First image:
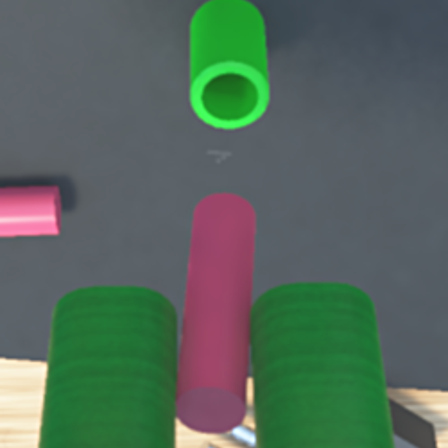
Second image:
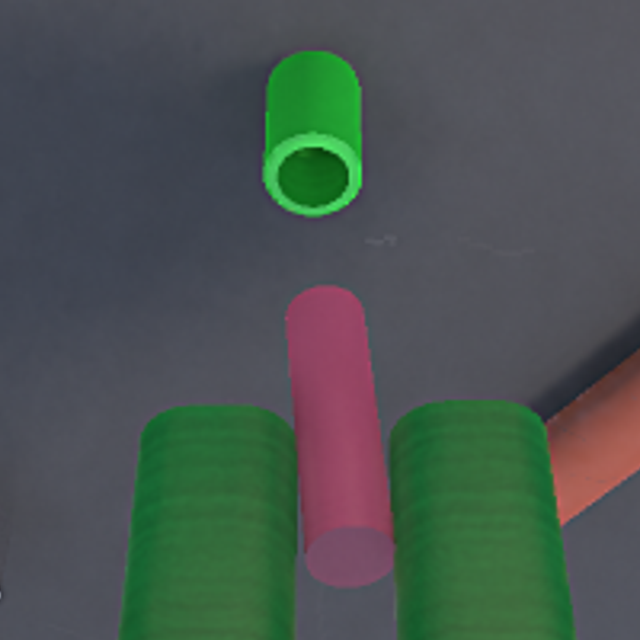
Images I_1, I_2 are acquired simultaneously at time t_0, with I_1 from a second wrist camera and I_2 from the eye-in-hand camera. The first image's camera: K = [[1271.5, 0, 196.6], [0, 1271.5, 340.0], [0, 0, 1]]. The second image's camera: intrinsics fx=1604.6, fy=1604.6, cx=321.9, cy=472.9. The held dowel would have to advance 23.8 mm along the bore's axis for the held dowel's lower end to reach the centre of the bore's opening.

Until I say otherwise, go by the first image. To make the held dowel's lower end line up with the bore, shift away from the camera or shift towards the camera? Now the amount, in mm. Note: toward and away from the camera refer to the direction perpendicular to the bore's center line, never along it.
towards, 0.7 mm

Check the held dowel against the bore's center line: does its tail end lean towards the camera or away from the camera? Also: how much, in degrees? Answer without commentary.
0 degrees

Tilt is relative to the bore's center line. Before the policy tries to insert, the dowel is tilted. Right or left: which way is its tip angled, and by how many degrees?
Right, 4 degrees
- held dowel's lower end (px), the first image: (224, 217)
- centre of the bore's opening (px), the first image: (229, 97)
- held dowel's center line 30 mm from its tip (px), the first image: (210, 405)
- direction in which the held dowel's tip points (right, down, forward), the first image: [0.06, -0.71, 0.70]
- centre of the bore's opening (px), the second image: (313, 177)
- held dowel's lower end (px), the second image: (324, 317)
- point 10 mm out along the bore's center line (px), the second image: (313, 235)
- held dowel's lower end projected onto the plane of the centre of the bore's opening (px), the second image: (323, 171)
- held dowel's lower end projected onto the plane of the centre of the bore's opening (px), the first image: (221, 102)

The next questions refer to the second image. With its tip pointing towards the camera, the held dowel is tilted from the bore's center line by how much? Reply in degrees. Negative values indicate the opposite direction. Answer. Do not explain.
0
